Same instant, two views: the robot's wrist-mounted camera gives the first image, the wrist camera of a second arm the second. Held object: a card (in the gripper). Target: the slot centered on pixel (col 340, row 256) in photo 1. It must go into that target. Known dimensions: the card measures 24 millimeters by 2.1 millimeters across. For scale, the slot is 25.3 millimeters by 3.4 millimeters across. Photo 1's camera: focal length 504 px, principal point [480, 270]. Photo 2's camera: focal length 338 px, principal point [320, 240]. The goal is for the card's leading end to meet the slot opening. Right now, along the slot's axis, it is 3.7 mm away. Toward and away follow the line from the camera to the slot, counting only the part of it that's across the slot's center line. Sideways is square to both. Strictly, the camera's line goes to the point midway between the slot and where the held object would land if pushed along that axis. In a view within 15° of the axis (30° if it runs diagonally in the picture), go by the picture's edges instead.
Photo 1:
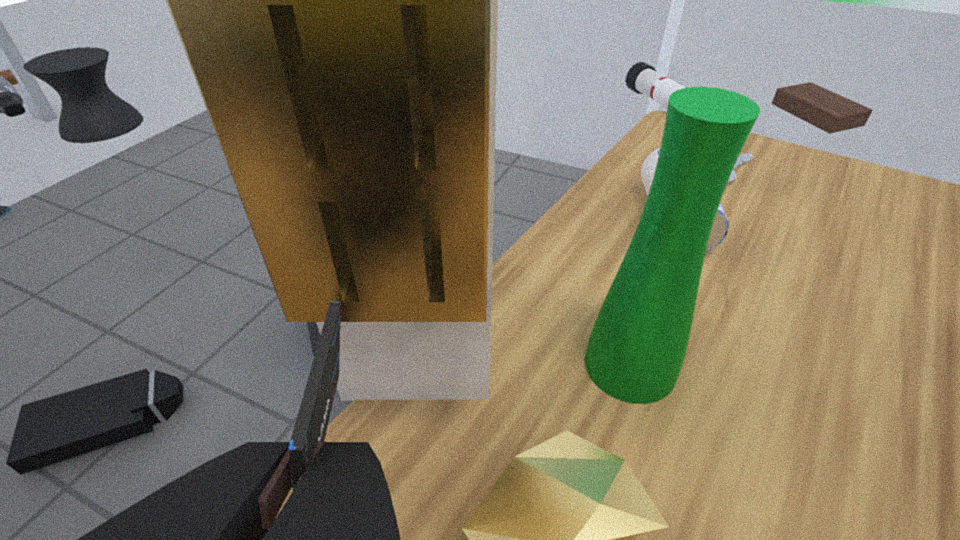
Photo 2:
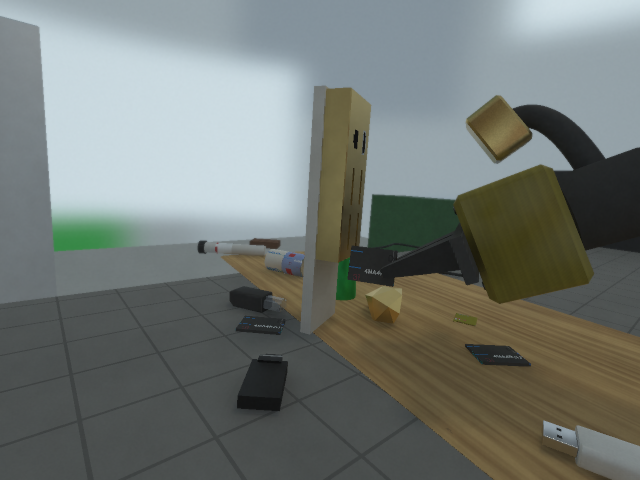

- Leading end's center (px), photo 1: [335, 340]
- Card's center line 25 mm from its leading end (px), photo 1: [307, 448]
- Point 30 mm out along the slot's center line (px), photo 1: [298, 386]
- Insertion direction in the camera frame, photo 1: [0.00, -0.67, 0.75]
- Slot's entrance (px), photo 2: [348, 232]
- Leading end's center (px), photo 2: [349, 262]
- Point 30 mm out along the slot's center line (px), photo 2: [391, 237]
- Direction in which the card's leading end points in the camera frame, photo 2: [-0.92, -0.11, 0.38]
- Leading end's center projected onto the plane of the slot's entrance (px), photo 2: [344, 261]
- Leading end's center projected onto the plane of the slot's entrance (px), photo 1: [338, 327]
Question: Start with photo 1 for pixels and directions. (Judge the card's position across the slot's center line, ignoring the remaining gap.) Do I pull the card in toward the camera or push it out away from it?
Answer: Pull it in toward the camera, 20.6 mm.
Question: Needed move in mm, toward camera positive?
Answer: 20.6 mm
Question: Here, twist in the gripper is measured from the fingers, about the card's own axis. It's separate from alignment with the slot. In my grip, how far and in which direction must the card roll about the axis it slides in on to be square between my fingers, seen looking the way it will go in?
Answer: 11° counterclockwise
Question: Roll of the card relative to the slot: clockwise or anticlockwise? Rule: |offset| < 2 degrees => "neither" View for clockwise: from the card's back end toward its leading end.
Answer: Clockwise
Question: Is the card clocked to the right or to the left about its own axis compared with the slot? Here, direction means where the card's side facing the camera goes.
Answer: Right
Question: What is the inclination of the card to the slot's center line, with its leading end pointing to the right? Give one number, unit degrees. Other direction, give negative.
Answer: -1
